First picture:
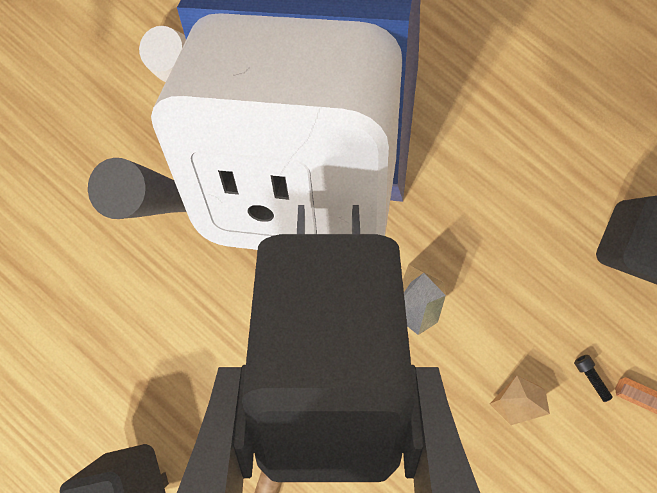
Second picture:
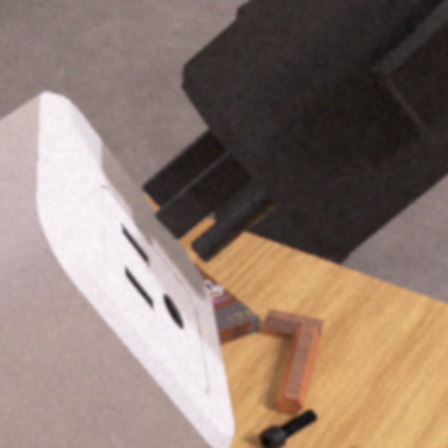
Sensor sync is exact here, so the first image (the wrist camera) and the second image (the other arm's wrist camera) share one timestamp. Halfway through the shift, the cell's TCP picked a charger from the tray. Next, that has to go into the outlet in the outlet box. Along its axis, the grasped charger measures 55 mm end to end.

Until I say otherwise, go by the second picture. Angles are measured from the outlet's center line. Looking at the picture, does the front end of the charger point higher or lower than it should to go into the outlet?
lower

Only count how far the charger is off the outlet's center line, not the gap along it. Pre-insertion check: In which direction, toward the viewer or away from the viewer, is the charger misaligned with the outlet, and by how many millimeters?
Away from the viewer, 18 mm

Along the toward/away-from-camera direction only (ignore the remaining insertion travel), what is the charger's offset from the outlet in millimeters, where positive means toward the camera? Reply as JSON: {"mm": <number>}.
{"mm": -18}

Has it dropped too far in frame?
No

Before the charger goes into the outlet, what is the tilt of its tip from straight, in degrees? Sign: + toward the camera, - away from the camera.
+5°

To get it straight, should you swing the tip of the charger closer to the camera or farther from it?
farther
